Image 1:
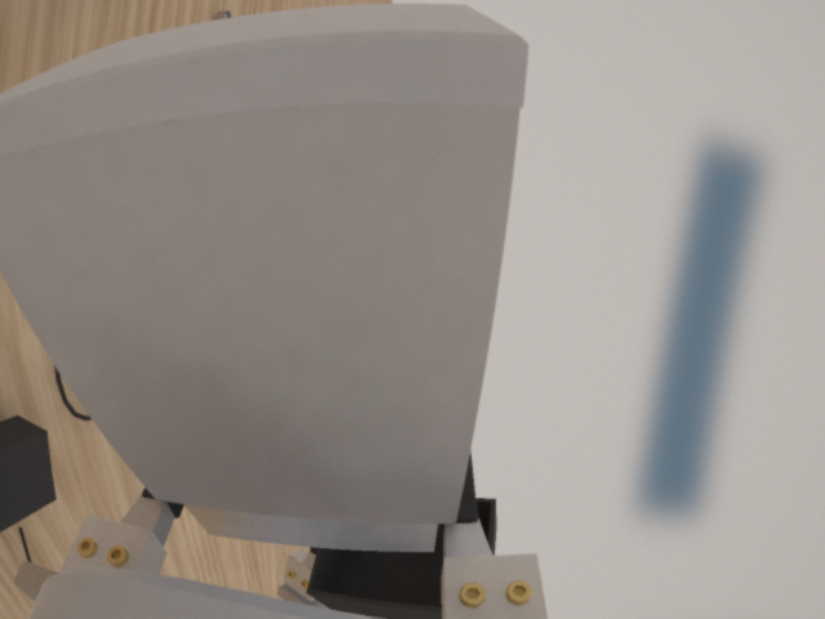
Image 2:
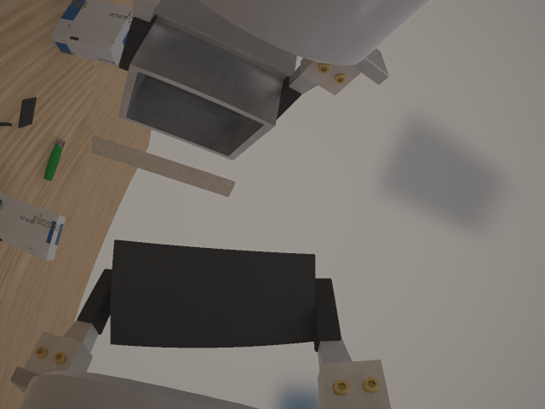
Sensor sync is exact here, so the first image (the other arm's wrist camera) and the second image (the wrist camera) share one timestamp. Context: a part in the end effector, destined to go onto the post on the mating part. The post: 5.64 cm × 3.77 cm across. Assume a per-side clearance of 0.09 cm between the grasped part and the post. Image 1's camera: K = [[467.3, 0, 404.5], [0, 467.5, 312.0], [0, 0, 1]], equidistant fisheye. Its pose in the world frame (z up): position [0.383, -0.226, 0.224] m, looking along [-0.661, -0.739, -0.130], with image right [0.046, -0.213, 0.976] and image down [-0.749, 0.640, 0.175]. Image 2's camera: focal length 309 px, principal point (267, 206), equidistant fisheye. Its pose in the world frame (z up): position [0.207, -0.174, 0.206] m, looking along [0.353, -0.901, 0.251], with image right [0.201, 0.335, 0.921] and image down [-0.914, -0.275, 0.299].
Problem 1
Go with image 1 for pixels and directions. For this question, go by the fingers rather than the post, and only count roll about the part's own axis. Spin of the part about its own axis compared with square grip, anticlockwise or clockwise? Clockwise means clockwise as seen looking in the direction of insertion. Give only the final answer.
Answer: Clockwise
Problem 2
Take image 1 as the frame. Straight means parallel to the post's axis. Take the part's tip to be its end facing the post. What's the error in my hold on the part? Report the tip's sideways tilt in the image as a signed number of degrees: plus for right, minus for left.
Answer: -9.8°
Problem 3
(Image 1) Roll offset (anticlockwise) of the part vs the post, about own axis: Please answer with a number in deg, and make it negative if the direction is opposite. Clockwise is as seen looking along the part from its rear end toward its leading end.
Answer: +7.9
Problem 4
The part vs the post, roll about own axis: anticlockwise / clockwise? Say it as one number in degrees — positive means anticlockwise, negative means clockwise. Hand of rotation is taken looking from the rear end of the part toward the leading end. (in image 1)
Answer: +7.9
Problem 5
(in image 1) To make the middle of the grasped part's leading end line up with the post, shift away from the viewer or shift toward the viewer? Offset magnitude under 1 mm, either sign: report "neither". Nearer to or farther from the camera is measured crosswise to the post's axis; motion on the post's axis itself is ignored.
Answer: Away
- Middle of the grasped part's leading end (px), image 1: (402, 548)
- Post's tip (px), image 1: (325, 481)
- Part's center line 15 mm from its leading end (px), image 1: (409, 561)
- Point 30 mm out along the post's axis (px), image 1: (339, 525)
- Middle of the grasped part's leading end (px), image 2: (207, 254)
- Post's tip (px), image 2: (189, 119)
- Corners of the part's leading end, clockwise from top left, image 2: (114, 239), (315, 254), (265, 261), (124, 251)
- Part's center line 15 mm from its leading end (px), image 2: (206, 296)
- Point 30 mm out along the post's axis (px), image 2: (167, 189)
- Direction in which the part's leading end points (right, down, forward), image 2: [0.02, -0.97, 0.24]
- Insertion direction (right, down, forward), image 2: [0.15, -0.93, 0.34]
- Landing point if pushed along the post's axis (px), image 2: (233, 137)
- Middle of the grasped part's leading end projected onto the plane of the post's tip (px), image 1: (400, 485)
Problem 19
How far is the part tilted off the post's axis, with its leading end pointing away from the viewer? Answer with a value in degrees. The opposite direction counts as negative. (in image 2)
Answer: -3.6
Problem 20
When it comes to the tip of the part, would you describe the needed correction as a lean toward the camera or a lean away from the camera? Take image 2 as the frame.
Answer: Away
